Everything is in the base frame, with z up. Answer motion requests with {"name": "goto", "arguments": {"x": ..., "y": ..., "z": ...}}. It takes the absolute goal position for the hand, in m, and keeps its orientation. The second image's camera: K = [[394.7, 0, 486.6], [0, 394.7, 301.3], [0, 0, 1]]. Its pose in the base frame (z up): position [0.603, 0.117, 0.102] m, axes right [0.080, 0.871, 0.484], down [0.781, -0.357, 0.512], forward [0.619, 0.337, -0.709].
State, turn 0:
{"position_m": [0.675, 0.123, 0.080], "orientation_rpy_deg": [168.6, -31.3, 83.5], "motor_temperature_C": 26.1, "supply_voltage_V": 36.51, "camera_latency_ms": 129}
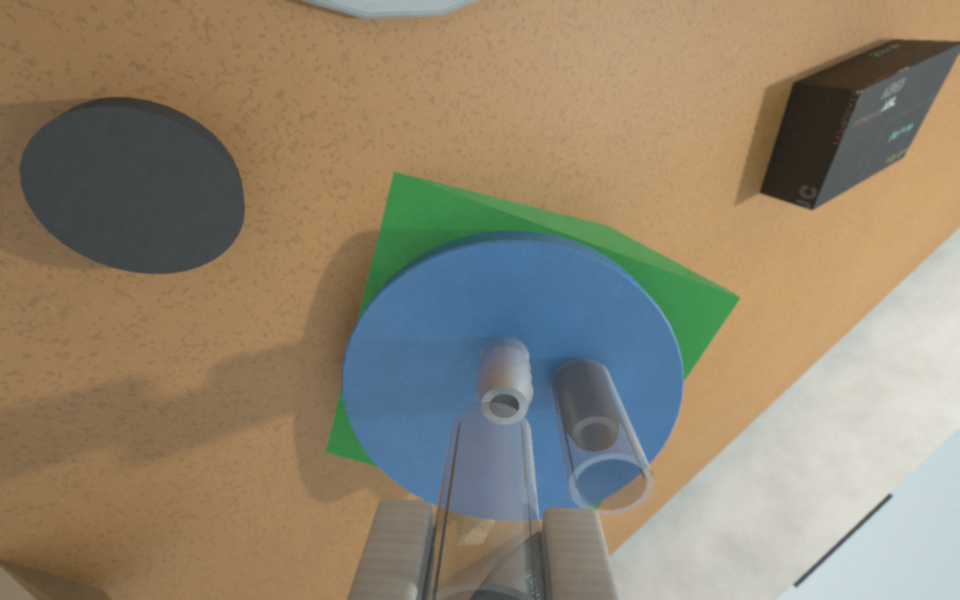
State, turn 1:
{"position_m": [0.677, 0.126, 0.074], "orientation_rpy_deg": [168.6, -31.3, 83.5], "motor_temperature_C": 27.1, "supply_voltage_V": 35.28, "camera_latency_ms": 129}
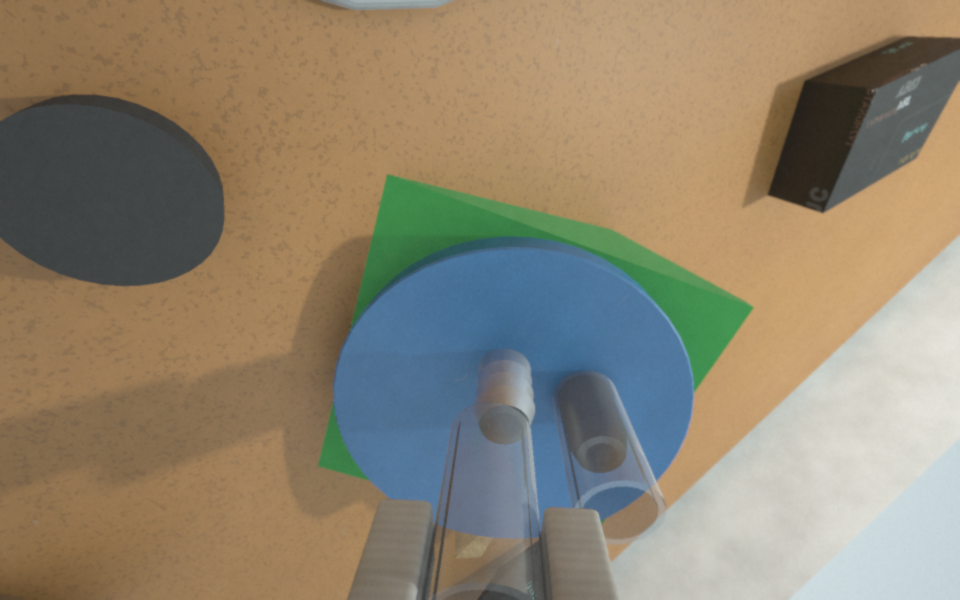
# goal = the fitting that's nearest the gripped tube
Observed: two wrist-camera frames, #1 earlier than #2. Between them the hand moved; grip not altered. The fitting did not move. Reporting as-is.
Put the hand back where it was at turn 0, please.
{"name": "goto", "arguments": {"x": 0.675, "y": 0.123, "z": 0.080}}
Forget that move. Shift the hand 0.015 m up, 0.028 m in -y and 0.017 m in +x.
{"name": "goto", "arguments": {"x": 0.694, "y": 0.098, "z": 0.089}}
